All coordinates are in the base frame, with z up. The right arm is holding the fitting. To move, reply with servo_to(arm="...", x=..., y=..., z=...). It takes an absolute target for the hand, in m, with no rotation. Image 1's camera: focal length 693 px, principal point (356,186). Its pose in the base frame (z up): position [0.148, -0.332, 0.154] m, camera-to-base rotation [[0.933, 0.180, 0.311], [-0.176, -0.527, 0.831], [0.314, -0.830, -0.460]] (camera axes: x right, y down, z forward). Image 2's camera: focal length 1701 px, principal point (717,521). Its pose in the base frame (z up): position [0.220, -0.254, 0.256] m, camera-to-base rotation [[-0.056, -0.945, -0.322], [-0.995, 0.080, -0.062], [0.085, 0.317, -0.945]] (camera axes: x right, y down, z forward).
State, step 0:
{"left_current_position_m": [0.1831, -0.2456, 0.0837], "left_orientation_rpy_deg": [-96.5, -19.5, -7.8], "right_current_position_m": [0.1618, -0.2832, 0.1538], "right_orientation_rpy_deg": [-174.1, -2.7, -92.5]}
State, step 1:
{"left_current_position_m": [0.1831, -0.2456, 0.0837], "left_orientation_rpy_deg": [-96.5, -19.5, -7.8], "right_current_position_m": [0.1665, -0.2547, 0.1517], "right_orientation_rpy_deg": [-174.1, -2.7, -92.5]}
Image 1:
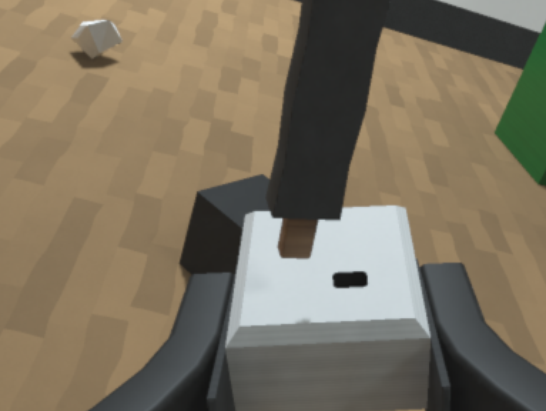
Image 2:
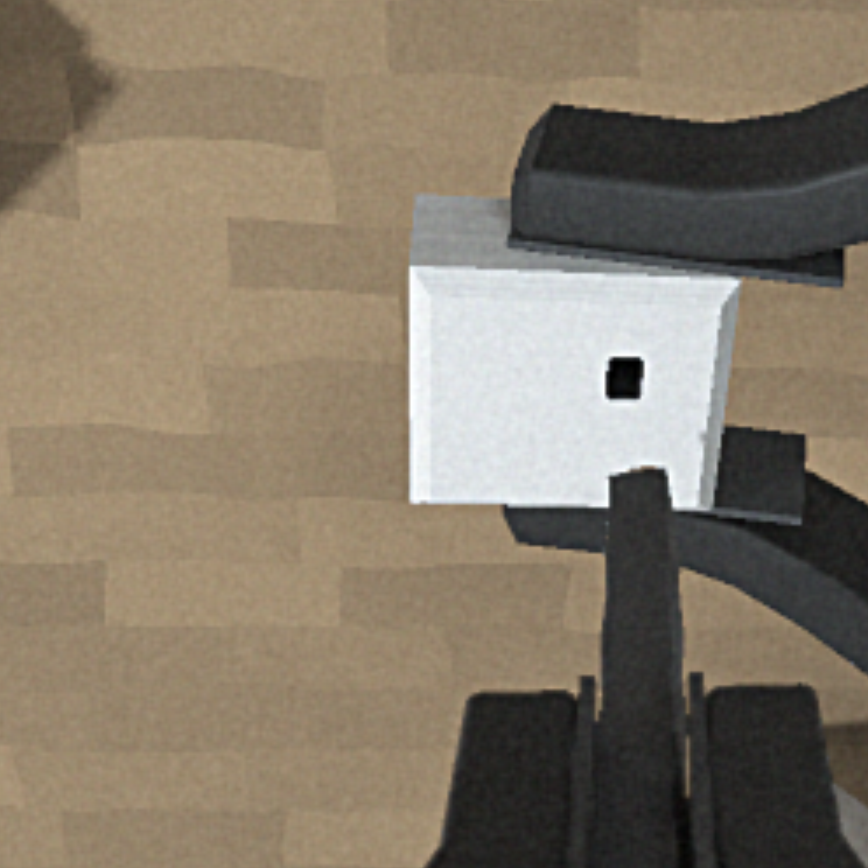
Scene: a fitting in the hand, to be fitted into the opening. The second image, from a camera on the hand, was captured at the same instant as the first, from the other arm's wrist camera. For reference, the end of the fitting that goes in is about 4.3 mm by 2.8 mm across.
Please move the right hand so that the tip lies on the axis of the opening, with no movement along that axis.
servo_to(arm="right", x=0.1738, y=-0.2536, z=0.1543)
